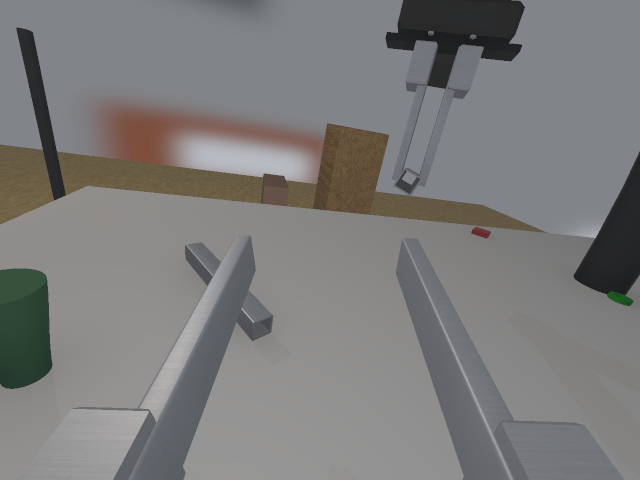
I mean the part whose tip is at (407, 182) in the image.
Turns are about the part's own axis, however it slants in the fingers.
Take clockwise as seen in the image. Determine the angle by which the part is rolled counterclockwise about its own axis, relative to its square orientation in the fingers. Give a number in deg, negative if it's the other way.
-18
